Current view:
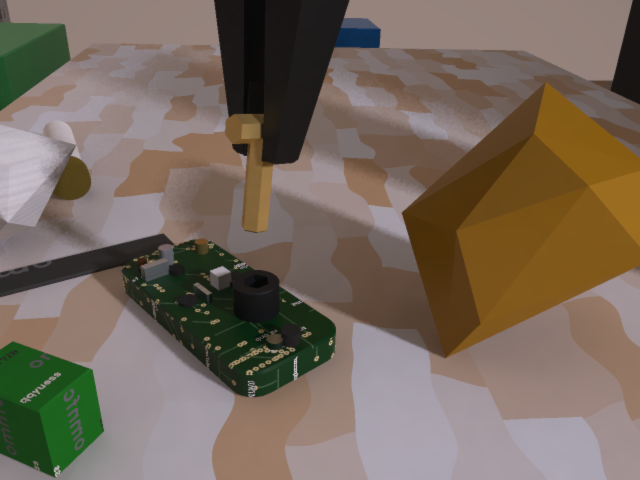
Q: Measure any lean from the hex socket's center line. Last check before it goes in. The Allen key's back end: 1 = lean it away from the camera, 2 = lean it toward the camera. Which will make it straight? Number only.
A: 2

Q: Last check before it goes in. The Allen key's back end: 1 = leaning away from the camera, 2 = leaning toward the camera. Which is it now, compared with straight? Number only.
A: 1

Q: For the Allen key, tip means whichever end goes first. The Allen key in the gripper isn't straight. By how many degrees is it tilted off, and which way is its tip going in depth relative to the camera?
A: 9°, tip toward the camera

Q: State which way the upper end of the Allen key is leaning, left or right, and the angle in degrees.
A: Right, 6 degrees

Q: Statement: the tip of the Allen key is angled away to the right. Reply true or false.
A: false
